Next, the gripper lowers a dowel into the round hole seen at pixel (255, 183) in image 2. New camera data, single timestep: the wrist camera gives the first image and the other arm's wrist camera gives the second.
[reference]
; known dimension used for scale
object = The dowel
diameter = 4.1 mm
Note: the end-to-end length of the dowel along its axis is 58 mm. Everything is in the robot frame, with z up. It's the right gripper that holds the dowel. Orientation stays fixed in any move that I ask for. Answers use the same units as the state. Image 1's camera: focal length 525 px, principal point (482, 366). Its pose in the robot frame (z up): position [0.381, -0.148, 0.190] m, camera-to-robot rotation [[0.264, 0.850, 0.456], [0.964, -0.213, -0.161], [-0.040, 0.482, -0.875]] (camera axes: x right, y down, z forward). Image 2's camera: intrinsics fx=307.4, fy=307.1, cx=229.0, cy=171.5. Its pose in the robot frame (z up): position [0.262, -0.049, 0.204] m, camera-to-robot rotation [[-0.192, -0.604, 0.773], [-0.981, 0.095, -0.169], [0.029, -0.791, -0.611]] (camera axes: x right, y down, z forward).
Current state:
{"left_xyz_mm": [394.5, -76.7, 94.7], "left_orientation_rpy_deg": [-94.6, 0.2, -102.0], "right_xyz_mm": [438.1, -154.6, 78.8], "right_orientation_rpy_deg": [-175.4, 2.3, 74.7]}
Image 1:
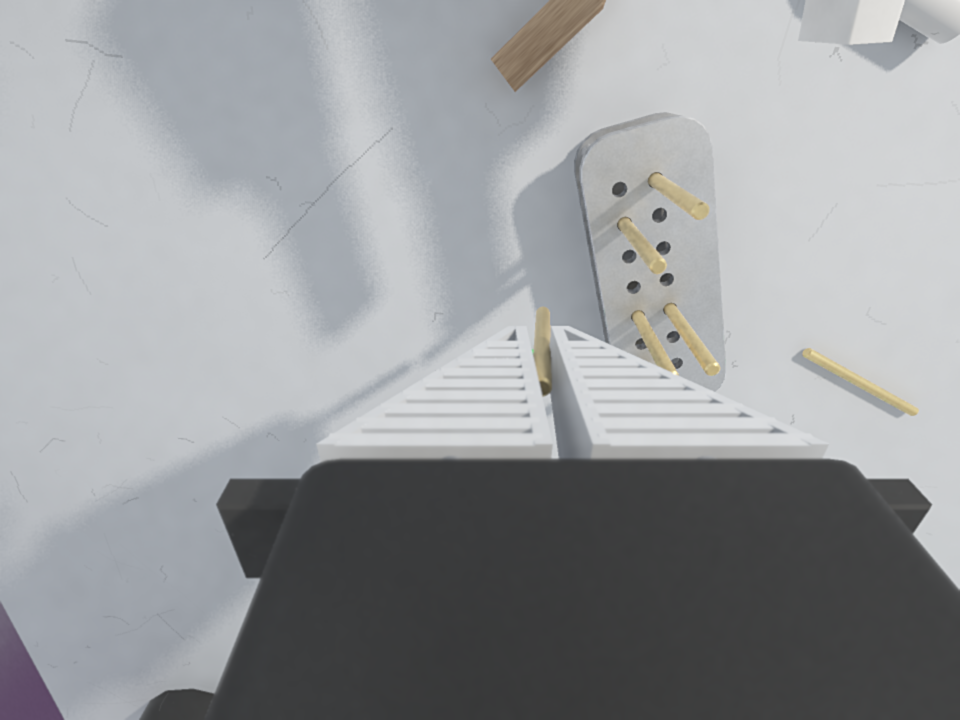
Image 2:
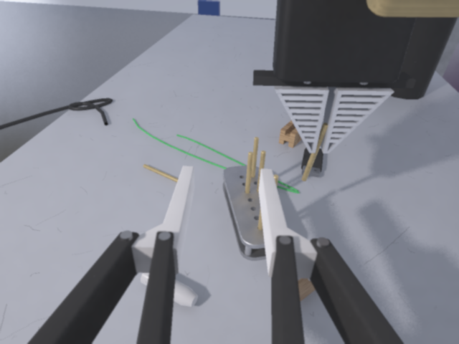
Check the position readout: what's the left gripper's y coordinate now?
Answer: -76.7

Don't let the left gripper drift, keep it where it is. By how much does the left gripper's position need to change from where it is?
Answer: [0.0, 0.0, 0.0]
